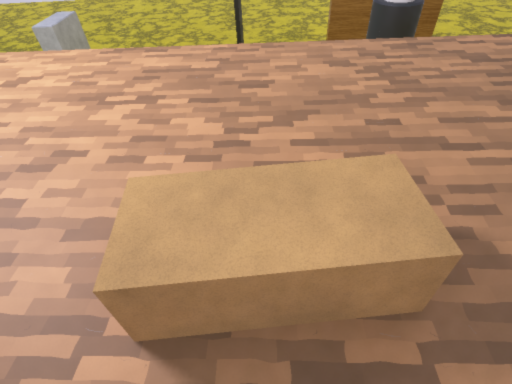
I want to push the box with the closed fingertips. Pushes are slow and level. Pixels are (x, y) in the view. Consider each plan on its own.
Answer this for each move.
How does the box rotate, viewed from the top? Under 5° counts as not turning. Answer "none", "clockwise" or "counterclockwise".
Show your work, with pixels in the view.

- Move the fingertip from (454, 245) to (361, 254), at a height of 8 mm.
Center of mass: (271, 242)
Looking along the push, its line passes 1 mm left of the center of mass.
That leaves almost no lever to turn it.
Answer: none

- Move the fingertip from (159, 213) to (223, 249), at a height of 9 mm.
Center of mass: (271, 242)
Looking along the push, its line passes 9 mm right of the center of mass.
Pushing on the right turns it counterclockwise.
Answer: counterclockwise

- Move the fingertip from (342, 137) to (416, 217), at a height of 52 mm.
Center of mass: (271, 242)
Looking along the push, its line passes 71 mm left of the center of mass.
Pushing on the left turns it clockwise.
Answer: clockwise

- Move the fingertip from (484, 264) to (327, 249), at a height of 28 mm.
Center of mass: (271, 242)
The line of the push goes through the center of mass.
That leaves almost no lever to turn it.
Answer: none
